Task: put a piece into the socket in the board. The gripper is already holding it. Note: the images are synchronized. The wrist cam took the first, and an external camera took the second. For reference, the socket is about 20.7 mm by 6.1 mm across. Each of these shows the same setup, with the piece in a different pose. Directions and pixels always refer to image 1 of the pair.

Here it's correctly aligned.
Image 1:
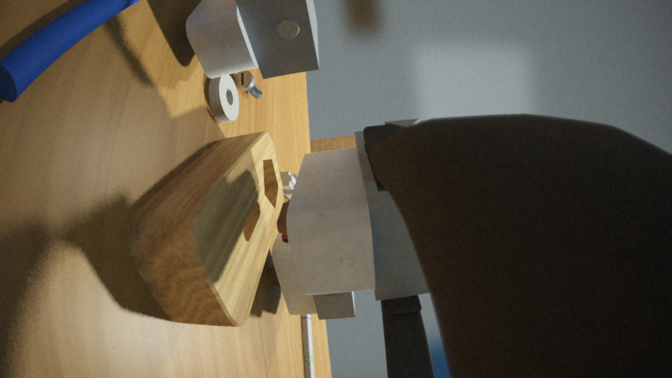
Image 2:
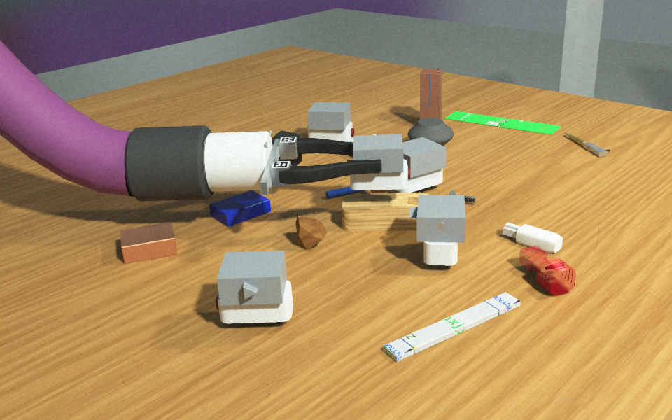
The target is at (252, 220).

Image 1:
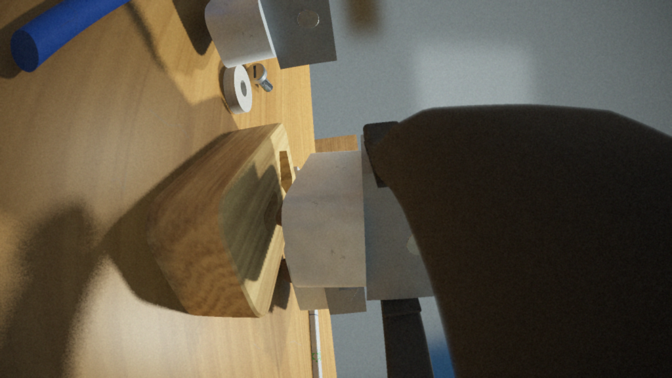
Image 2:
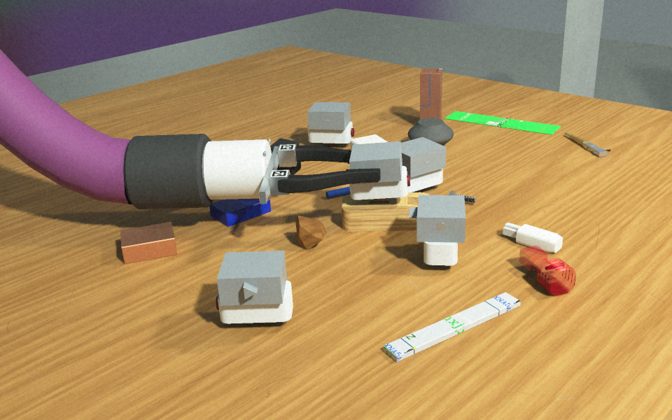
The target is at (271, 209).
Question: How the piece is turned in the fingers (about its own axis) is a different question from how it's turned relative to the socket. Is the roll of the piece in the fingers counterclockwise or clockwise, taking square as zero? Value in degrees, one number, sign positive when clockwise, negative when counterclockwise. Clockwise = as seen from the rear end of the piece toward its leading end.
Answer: 4
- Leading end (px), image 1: (281, 210)
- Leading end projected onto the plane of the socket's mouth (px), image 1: (273, 211)
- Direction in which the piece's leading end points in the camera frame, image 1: [-0.99, 0.05, 0.10]

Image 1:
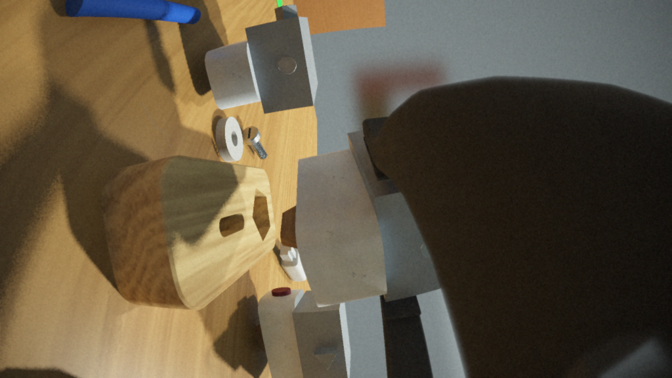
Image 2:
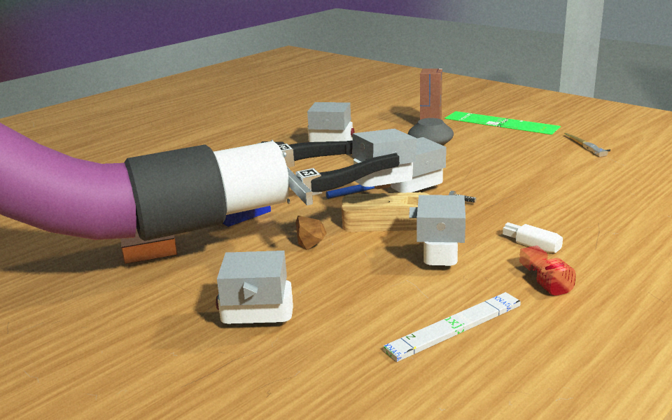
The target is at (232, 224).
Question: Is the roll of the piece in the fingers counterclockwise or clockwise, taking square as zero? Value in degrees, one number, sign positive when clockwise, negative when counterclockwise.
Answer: -4
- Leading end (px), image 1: (282, 228)
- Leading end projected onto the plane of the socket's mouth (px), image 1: (238, 232)
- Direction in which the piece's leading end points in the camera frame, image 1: [-0.98, 0.20, 0.00]

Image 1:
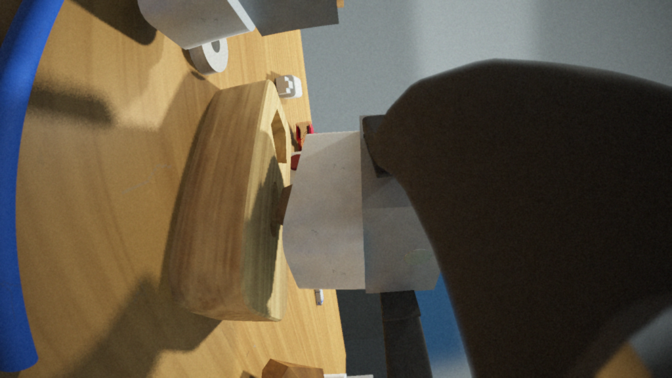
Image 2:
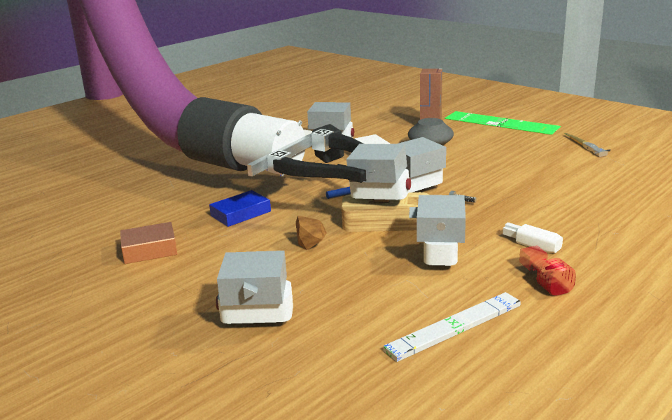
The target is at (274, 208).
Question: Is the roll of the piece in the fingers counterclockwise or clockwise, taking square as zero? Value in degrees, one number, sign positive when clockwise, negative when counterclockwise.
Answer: -15
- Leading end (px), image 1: (280, 204)
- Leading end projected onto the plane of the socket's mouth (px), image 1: (275, 205)
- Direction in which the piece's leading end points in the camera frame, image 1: [-0.99, 0.04, 0.11]

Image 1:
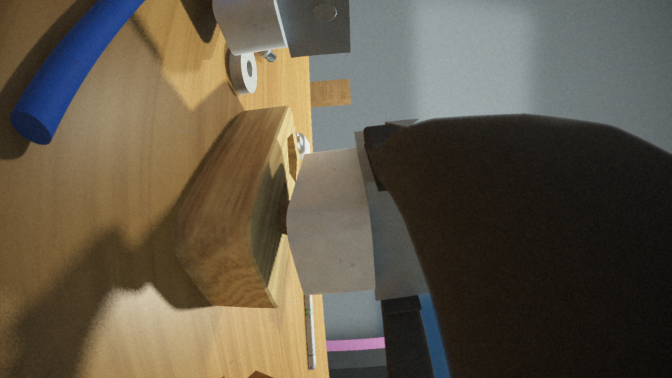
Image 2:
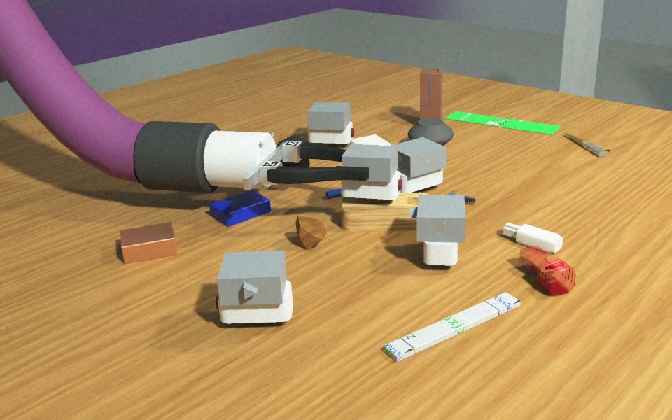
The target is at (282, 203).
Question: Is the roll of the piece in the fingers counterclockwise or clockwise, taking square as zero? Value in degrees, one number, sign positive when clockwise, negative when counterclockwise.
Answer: 0
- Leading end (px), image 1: (281, 217)
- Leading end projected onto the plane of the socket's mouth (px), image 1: (279, 217)
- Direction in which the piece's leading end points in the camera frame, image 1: [-0.99, 0.12, 0.06]

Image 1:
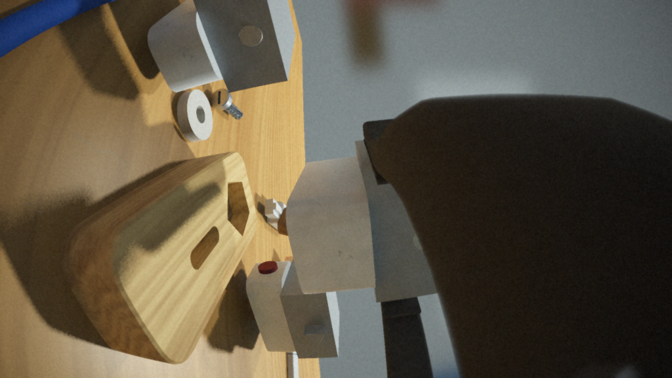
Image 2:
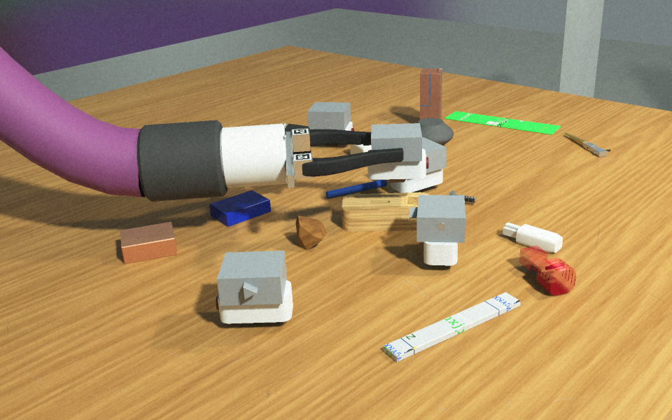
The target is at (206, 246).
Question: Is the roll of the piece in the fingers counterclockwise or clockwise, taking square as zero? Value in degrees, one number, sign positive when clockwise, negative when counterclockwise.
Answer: 8
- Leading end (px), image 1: (282, 220)
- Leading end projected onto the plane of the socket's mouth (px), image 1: (226, 225)
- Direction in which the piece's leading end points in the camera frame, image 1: [-0.99, 0.12, 0.06]
